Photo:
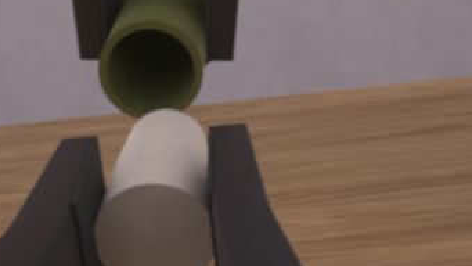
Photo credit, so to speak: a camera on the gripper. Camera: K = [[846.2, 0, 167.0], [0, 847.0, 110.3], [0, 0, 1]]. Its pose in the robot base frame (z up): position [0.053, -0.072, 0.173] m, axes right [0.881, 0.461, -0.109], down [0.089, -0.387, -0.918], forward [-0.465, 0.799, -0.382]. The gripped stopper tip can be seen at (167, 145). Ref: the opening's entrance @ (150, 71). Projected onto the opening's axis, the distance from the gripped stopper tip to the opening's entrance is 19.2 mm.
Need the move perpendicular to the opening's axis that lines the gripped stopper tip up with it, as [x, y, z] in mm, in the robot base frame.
[-3.8, -1.5, 7.3]
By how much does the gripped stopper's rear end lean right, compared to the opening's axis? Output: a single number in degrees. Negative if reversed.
1
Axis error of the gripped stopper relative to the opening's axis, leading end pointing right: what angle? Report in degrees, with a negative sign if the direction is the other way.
-1
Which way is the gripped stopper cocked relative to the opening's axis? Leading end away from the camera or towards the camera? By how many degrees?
0°
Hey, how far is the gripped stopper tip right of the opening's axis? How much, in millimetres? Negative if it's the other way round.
6.2
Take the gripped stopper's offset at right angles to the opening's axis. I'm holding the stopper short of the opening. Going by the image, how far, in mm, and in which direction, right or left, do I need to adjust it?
6.2 mm, left
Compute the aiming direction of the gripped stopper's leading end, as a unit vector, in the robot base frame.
[-0.42, 0.91, -0.02]
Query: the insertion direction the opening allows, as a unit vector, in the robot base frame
[-0.39, 0.92, -0.02]
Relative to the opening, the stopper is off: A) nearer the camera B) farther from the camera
B
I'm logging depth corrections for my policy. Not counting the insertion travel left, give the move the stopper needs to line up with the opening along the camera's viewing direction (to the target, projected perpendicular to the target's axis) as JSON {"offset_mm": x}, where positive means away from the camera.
{"offset_mm": -5.6}
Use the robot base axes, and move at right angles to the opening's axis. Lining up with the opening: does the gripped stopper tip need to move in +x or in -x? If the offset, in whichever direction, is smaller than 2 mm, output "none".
-x
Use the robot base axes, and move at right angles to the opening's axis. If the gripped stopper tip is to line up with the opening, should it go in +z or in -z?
+z
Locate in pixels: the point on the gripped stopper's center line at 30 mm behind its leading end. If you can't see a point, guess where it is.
(155, 232)
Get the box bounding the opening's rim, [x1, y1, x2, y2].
[106, 29, 194, 113]
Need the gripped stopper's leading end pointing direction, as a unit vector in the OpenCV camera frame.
[0.05, -0.37, 0.93]
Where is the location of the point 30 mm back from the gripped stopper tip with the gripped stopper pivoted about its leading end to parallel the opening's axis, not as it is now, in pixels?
(151, 232)
